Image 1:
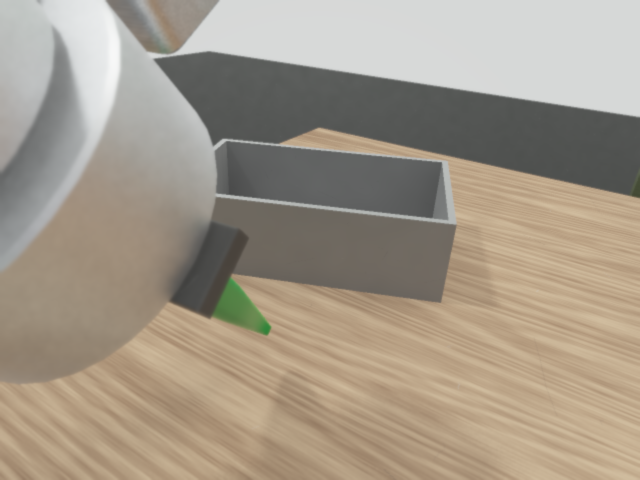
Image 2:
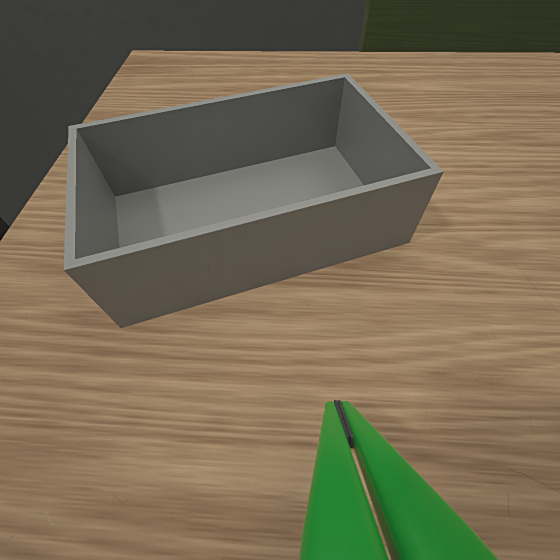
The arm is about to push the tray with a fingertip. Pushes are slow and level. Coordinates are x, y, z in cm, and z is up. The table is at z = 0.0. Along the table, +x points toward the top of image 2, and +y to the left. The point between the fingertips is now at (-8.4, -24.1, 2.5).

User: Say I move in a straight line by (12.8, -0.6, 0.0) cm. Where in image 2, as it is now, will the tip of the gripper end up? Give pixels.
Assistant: (326, 176)

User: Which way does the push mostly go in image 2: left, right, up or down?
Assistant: up

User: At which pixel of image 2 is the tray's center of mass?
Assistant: (247, 196)

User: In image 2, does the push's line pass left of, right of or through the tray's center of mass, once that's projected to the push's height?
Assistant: Right of it

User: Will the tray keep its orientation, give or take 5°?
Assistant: No.

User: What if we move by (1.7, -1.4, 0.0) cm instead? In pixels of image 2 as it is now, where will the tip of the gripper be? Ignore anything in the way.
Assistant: (367, 359)

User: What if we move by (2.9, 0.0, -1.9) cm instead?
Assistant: (325, 350)

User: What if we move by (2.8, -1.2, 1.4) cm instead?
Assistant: (365, 319)
